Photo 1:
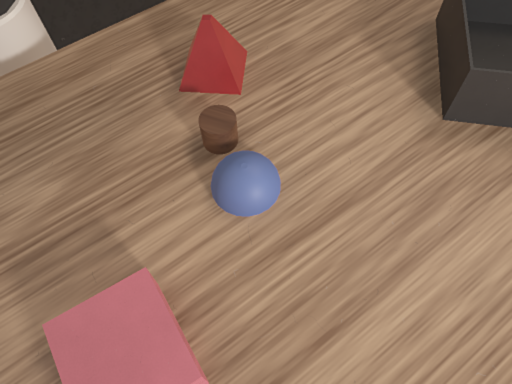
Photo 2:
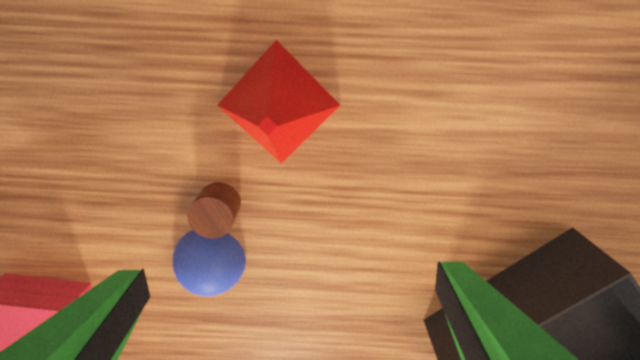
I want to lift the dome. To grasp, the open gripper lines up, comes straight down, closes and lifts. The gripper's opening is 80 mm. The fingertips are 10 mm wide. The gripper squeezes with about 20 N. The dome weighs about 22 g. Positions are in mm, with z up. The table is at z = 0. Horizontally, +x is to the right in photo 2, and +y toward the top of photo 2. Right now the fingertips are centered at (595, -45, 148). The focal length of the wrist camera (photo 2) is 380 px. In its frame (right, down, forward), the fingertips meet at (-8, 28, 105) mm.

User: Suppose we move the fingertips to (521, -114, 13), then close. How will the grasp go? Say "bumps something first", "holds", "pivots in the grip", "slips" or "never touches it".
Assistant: slips
